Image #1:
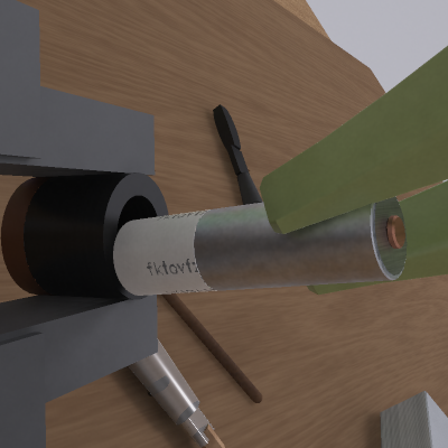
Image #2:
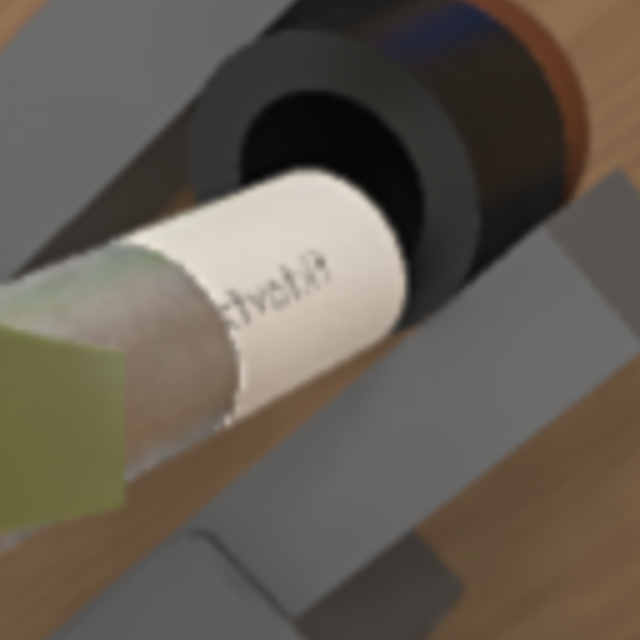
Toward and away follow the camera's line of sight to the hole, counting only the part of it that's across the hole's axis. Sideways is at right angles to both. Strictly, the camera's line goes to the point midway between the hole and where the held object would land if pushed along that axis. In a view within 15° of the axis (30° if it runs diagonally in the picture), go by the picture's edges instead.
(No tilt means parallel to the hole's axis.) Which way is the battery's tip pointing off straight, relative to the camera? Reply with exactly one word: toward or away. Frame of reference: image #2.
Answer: toward
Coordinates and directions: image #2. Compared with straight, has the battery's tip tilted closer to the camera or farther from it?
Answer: Closer to the camera.
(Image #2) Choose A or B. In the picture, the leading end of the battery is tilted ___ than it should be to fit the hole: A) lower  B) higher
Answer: A
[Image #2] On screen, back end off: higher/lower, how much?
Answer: Higher, 4°
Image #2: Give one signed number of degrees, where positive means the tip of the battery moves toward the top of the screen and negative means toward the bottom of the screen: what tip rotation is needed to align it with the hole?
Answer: 4
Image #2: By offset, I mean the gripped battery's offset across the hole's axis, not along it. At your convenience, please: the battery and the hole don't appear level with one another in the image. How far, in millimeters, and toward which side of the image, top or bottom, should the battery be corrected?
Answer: Toward the top, 4 mm
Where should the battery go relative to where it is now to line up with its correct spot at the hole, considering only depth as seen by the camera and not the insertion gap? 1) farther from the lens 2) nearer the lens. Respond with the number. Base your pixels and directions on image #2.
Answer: 2
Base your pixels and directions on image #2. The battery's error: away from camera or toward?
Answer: Away from the camera.
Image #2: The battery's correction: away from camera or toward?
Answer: Toward the camera.
